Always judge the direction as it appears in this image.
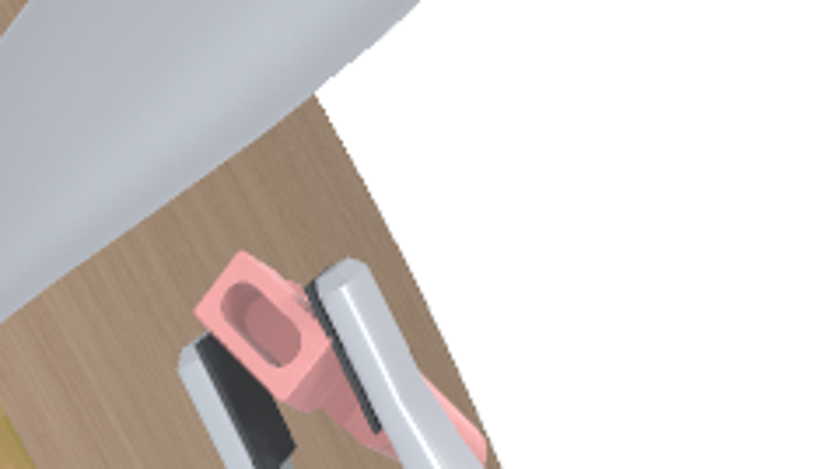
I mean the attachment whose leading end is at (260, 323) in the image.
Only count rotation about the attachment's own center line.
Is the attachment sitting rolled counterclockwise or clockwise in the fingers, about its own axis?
counterclockwise
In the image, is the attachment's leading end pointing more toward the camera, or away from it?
toward
